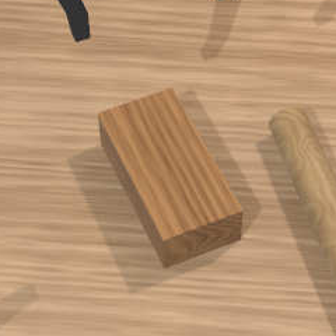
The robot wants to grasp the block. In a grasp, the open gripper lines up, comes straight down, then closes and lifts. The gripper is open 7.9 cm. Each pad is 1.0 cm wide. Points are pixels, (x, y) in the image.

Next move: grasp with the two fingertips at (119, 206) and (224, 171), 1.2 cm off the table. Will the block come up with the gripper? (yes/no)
yes
